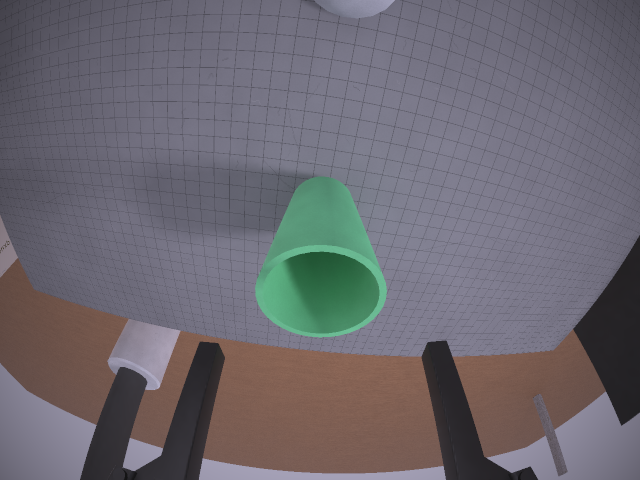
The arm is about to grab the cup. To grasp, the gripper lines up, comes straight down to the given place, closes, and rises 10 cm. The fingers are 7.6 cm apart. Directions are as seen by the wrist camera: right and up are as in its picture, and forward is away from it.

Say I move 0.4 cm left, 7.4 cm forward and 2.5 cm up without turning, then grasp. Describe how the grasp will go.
It's held firmly, and lifts cleanly.

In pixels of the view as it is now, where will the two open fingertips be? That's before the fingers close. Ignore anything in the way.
(252, 268) and (379, 267)

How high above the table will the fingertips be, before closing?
5.8 cm

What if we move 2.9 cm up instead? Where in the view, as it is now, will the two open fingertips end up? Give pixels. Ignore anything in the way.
(219, 276) and (429, 274)

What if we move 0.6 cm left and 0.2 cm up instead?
(207, 344) and (409, 345)
